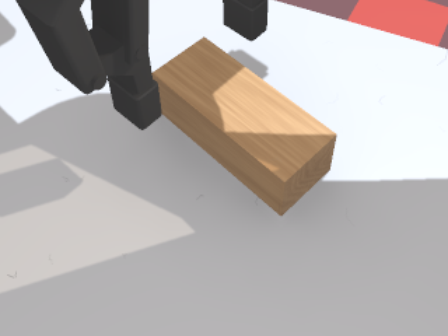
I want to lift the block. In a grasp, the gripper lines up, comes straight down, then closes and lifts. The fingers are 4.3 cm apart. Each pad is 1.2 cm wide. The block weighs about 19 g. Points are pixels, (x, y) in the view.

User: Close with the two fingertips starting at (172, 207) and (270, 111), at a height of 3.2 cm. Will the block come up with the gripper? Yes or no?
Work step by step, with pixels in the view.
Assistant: Way in: clear.
Between the pads: nothing. They close 1.1 cm short of it.
Answer: No
